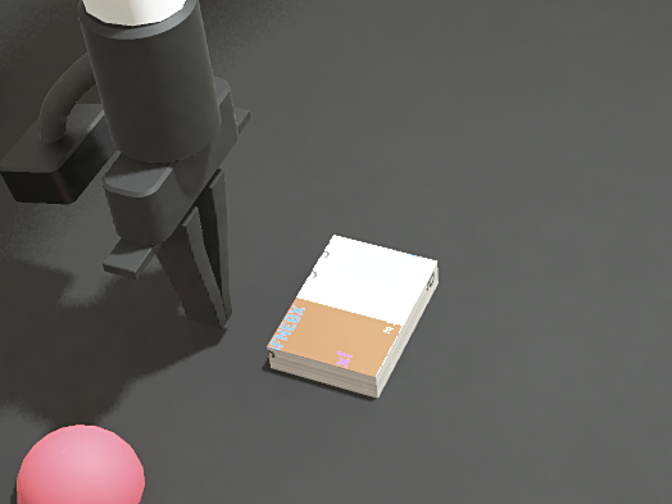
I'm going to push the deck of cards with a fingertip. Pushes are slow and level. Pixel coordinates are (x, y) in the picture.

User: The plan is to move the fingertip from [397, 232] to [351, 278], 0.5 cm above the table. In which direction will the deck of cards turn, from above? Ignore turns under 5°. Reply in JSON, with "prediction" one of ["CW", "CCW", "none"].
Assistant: {"prediction": "CCW"}
